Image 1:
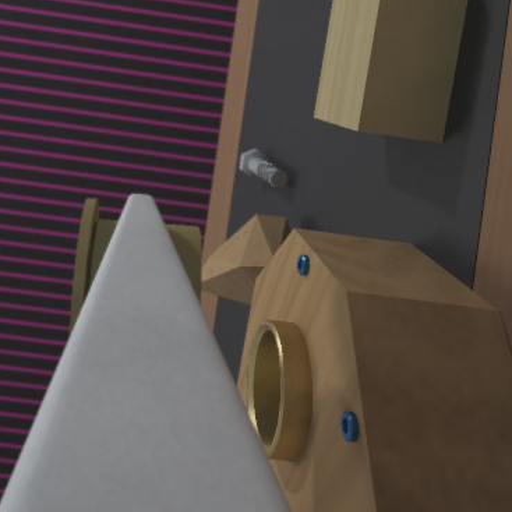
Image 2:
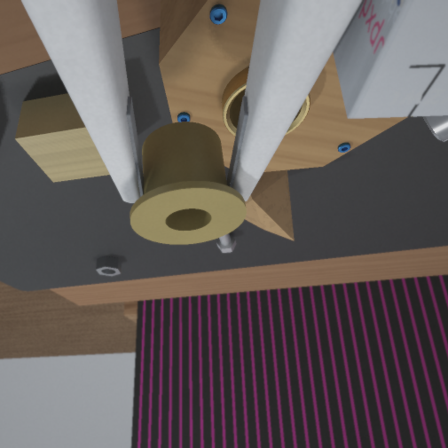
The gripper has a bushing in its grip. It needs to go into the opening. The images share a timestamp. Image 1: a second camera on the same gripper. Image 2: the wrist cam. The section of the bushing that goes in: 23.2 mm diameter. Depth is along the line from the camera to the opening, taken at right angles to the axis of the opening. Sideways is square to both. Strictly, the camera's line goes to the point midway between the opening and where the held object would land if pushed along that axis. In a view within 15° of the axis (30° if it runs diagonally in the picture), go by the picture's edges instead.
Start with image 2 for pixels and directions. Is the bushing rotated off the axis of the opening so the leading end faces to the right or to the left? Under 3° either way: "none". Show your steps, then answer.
Leading end at [181, 150]
20 mm back along its center line: [187, 210]
If it were straight, that would be at [181, 209]
The difference has a component of 5.2 px to the right
At about 3.64 px/mm, that's 5.2 / 3.64 = 1.4 mm
Its tail end leans asin(1.4 / 20) = 4° that way, so its leading end points to the left
Final answer: Left
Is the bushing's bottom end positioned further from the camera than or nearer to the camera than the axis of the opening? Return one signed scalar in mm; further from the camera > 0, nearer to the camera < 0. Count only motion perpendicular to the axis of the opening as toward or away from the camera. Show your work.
Image 2: leading end at [181, 150], opening at [265, 112]
Image 1: leading end at [194, 285], opening at [262, 385]
Let g be the gap along the axis, d the offset away from image 2's camera, and s the offset to the right in image 2
s ≈ -26.4 mm
In image 2 it looks 5.2 mm out along the axis: 0.72 g + 0.69 d + 0.09 s = 5.2
In image 1 it looks 13.8 mm out along the axis: 0.96 g + 0.24 d + 0.15 s = 13.8
Solving: g = 21.3 mm, d = -11.3 mm
Final answer: -11.3
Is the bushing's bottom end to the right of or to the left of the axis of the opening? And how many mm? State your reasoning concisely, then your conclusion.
Leading end at [181, 150], opening at [265, 112]
Gap along the axis ≈ 21.2 mm
Pushed straight in, it lands at [181, 96]
Its miss has a component of 83.0 px to the left
Scale that way ≈ 3.14 px/mm
Offset = 83.0 / 3.14 = 26.4 mm
Final answer: Left, 26.4 mm
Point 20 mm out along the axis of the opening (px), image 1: [175, 374]
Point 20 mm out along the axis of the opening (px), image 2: [271, 162]
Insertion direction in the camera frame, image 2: [0.00, -0.92, 0.38]
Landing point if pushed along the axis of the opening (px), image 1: [297, 298]
